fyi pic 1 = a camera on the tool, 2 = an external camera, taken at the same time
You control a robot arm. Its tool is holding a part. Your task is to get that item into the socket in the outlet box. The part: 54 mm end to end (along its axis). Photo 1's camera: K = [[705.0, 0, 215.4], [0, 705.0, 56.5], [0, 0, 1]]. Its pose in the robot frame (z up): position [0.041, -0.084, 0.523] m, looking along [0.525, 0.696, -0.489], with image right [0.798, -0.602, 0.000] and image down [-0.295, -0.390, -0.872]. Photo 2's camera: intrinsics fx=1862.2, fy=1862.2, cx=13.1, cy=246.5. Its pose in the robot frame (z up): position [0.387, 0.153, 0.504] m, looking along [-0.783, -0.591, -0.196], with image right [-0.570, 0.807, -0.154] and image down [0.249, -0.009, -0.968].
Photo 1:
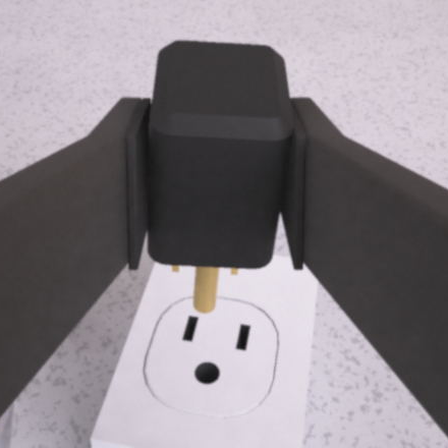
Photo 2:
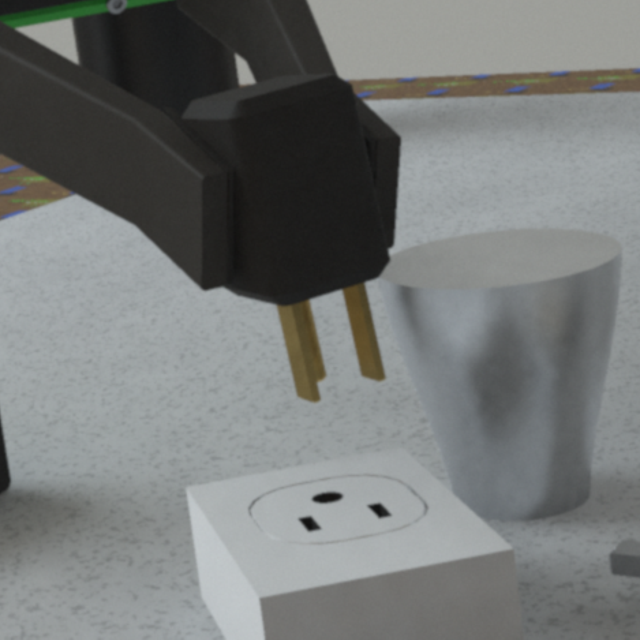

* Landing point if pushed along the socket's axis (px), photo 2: [343, 505]
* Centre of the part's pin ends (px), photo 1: [204, 282]
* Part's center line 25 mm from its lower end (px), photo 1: [212, 197]
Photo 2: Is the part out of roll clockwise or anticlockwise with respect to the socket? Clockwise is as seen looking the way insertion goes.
Anticlockwise
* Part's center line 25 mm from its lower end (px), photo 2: [297, 249]
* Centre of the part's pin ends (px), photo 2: [328, 385]
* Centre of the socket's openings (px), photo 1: [212, 350]
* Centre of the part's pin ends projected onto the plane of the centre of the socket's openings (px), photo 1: [205, 352]
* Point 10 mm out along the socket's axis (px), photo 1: [212, 320]
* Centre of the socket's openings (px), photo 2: [336, 507]
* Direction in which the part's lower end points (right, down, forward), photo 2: [0.24, 0.96, 0.14]
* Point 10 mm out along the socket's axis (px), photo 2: [329, 454]
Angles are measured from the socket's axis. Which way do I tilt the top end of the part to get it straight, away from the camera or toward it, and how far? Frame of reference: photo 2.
Toward the camera, 2 degrees
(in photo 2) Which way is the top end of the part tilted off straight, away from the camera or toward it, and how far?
Away from the camera, 2 degrees
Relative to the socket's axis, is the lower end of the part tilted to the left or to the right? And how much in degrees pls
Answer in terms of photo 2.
5° right
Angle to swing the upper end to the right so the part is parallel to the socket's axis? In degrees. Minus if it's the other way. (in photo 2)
+5
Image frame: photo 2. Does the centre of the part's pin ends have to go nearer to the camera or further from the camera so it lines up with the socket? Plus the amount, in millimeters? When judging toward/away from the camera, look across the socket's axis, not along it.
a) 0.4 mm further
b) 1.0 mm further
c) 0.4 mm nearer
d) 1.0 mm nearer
d
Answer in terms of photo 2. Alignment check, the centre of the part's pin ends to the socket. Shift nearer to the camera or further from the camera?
Nearer
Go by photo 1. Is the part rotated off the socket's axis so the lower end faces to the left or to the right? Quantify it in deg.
4° left
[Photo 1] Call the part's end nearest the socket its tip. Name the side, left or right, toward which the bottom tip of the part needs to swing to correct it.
right
